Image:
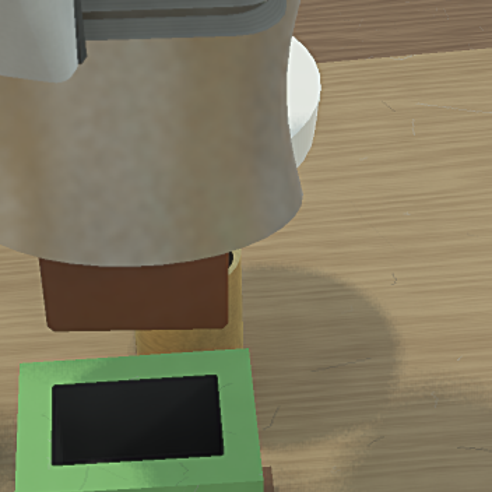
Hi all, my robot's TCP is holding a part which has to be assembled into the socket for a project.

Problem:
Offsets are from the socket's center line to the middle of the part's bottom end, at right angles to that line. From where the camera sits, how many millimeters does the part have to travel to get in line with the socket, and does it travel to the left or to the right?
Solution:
2.7 mm, to the left
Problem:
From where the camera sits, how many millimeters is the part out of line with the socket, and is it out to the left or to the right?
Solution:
2.7 mm, to the right
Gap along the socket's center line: 26.7 mm
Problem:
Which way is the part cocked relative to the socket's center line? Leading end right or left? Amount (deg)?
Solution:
Left, 1.0°
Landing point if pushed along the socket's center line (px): [148, 396]
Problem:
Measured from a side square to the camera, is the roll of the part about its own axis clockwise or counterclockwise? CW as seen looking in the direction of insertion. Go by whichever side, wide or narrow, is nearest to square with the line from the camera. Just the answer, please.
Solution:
Clockwise
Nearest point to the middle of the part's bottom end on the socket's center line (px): [125, 314]
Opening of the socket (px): [135, 419]
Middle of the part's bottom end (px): [138, 291]
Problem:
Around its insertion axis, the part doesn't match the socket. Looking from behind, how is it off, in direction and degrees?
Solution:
Clockwise by 2.9°
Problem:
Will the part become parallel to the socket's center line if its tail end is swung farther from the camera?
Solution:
Yes
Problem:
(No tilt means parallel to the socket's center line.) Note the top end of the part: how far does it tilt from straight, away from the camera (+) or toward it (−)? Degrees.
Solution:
-1.9°
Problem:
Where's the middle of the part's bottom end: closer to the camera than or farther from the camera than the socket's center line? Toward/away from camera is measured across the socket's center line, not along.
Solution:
Farther
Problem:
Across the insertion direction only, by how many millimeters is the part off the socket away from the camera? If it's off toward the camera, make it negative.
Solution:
+5.6 mm
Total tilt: 2.1°
